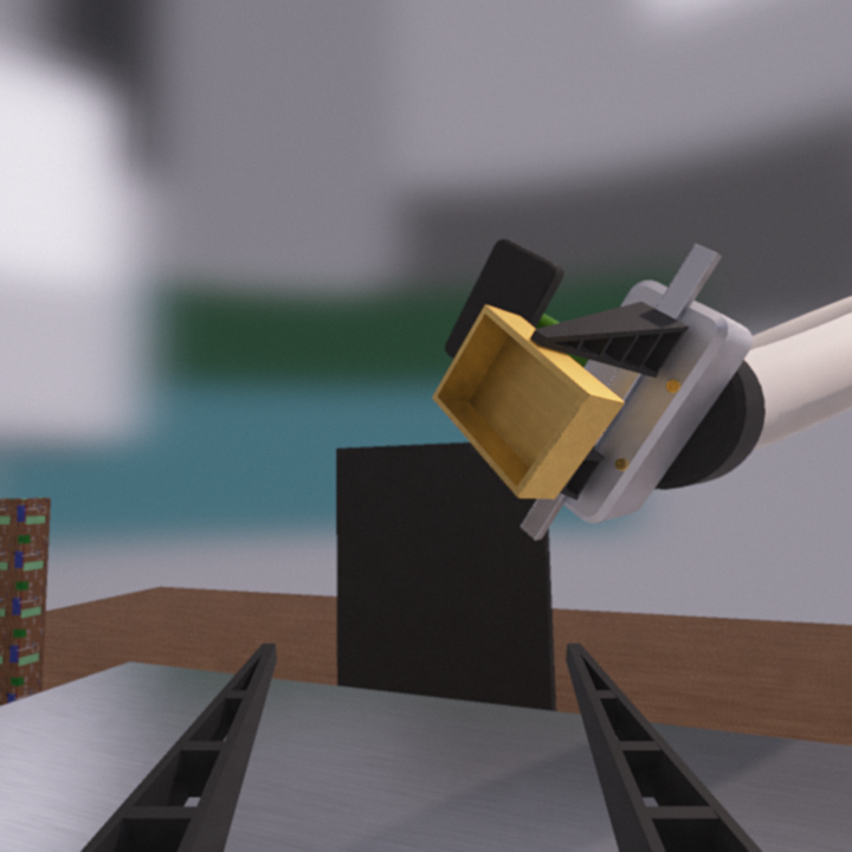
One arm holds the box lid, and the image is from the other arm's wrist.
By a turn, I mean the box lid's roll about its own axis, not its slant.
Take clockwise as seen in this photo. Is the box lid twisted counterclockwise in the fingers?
No
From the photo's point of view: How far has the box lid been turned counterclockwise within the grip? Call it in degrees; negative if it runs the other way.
-4
